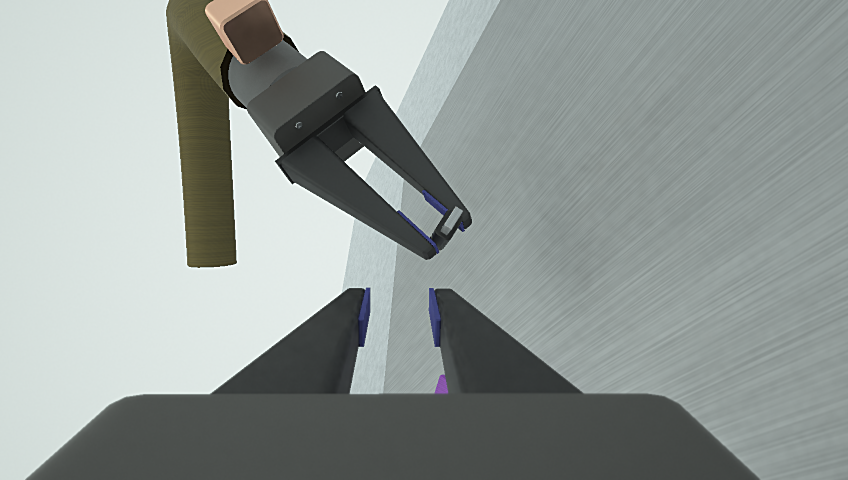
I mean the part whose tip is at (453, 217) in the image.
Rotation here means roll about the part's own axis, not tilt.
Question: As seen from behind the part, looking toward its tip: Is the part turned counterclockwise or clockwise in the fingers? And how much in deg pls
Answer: Clockwise, 17°
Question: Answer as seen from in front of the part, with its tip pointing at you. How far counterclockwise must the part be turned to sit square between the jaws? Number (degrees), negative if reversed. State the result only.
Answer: -17
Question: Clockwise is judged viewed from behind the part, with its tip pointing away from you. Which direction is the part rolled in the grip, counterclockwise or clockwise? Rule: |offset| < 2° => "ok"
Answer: Clockwise
